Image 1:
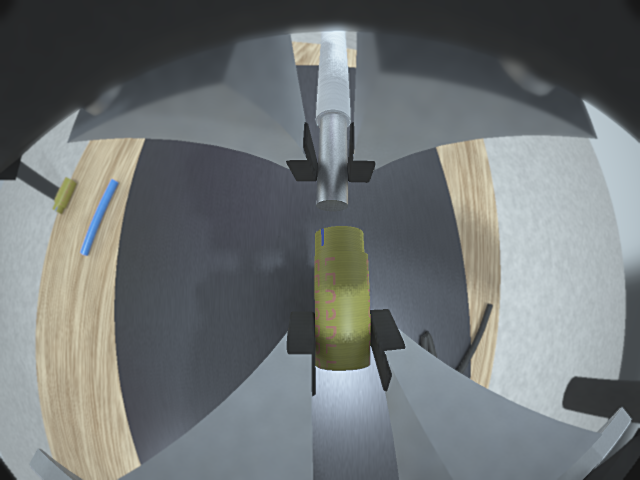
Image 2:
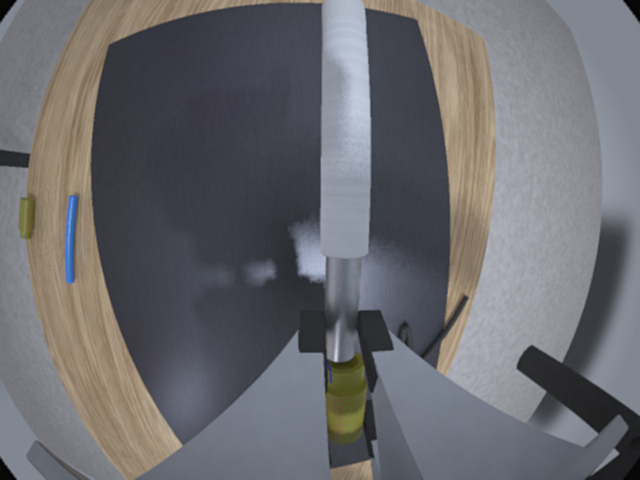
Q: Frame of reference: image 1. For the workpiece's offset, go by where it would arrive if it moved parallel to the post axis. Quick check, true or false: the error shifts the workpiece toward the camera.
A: False
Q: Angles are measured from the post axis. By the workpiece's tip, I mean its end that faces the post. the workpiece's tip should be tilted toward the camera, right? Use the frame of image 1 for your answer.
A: yes
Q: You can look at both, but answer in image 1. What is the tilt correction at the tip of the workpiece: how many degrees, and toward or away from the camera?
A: 2.5° toward the camera
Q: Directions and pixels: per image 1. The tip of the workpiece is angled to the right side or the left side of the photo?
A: It is angled to the left side.
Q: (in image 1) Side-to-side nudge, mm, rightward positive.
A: -2.6 mm
